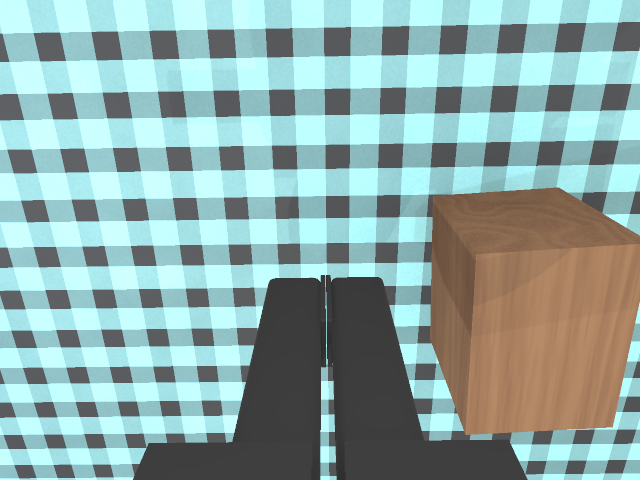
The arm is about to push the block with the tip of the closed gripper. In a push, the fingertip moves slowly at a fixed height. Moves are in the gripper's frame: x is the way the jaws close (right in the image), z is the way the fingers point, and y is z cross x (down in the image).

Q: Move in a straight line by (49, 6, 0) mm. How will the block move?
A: It slides along with almost no turn.

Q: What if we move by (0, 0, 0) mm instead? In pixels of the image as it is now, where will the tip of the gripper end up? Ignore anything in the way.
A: (325, 296)

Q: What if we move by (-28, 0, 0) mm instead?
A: (223, 297)

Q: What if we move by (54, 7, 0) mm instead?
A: (520, 315)

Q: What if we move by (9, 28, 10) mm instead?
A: (355, 356)

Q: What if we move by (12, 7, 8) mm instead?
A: (368, 303)
